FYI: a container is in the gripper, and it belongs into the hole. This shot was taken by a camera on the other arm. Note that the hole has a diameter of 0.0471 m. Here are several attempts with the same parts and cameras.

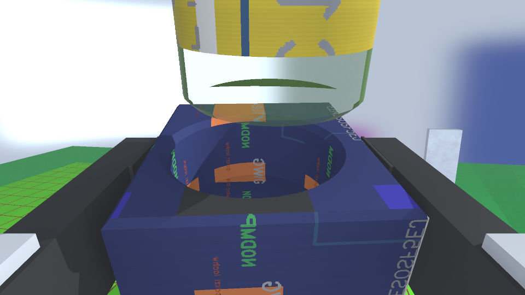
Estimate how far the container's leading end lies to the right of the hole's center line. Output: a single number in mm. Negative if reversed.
5.0

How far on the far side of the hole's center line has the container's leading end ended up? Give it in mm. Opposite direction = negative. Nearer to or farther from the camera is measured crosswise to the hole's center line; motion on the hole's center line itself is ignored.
-3.8
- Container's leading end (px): [272, 96]
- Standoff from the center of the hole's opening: 15.1 mm

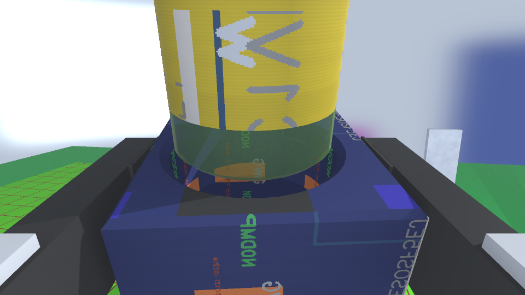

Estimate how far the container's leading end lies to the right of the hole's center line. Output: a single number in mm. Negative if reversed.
-0.1

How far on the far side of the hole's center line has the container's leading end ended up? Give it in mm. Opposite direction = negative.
0.5
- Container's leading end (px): [253, 143]
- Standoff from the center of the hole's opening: 0.2 mm

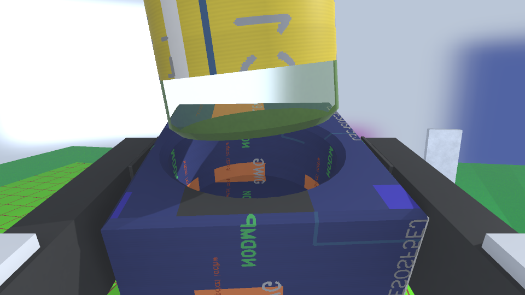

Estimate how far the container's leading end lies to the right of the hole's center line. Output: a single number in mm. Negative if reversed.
0.4

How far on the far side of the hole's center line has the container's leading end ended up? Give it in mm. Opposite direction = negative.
-2.8
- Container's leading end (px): [254, 121]
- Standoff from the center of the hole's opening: 8.2 mm

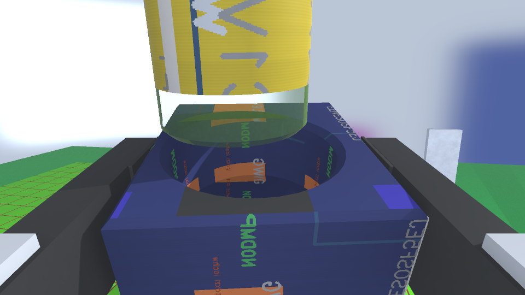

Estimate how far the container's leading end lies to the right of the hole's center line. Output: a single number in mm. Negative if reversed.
-5.1

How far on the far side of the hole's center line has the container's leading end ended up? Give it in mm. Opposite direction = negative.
8.6
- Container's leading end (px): [235, 125]
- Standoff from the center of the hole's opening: 2.5 mm

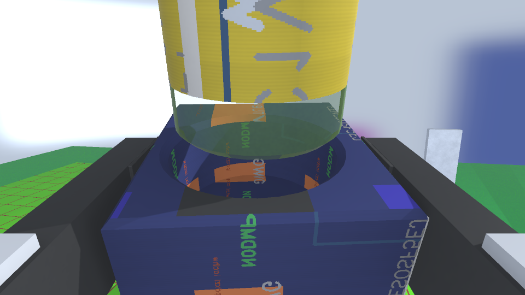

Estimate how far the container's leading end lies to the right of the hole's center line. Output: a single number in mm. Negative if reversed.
1.4

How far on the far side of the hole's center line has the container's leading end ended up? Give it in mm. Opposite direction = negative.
-1.3
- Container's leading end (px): [258, 125]
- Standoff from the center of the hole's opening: 6.4 mm

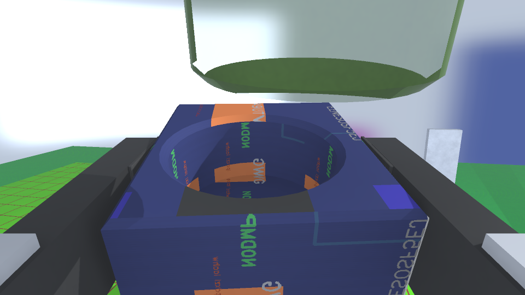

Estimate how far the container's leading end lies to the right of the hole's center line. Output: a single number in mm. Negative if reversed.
12.3

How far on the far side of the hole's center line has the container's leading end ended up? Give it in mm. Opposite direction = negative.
-19.2
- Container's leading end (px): [310, 72]
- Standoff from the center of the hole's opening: 24.5 mm

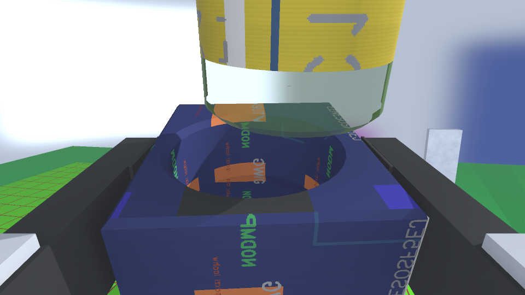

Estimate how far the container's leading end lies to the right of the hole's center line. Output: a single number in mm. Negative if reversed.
9.9

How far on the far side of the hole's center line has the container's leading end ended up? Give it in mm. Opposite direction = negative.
-3.2
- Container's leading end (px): [291, 105]
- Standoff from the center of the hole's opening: 12.7 mm

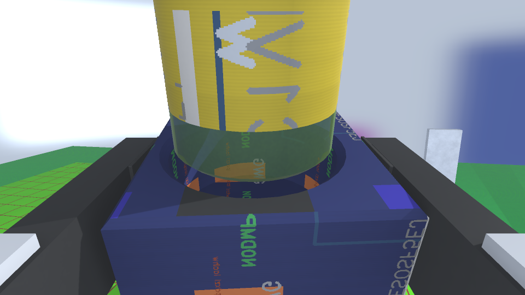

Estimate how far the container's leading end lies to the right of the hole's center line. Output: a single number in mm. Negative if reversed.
0.0

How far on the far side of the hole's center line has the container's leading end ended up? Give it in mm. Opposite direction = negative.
0.0
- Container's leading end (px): [253, 144]
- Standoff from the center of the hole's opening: 0.2 mm
